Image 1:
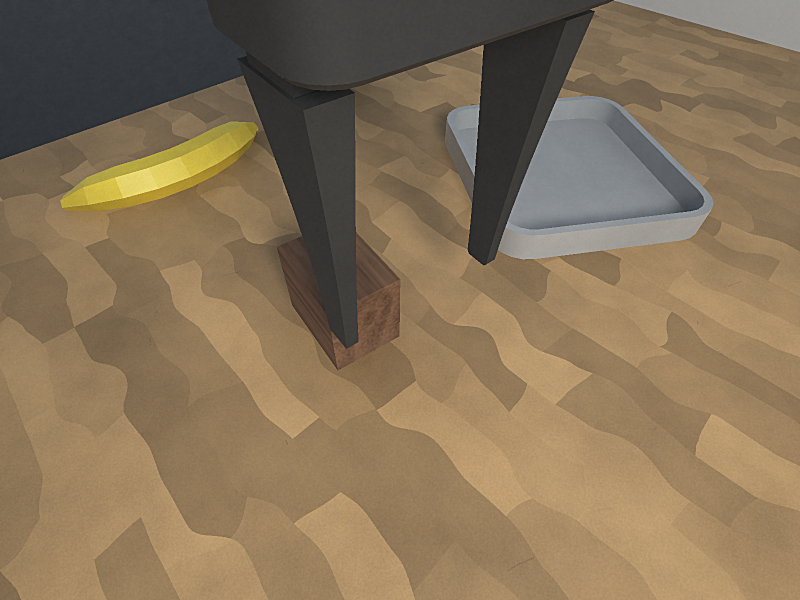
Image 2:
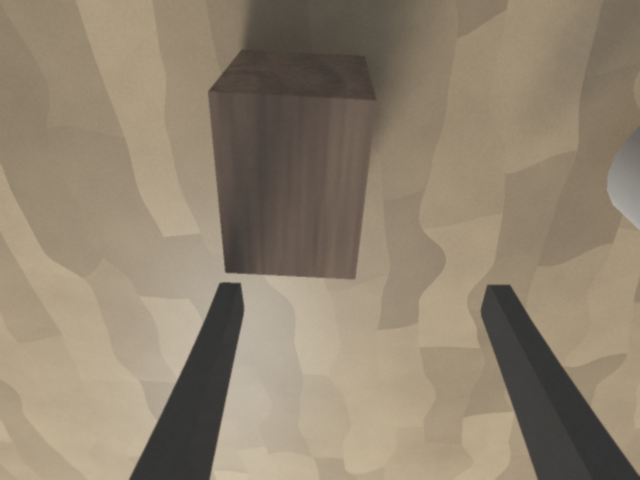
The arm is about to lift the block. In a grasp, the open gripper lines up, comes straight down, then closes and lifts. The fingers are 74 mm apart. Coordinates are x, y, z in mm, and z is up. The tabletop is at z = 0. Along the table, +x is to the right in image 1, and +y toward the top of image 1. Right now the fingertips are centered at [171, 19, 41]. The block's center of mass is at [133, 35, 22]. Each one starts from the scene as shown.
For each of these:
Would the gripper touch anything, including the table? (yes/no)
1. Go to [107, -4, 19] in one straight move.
yes
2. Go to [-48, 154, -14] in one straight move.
yes
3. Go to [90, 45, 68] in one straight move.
no
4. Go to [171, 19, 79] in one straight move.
no
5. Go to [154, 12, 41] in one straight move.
no
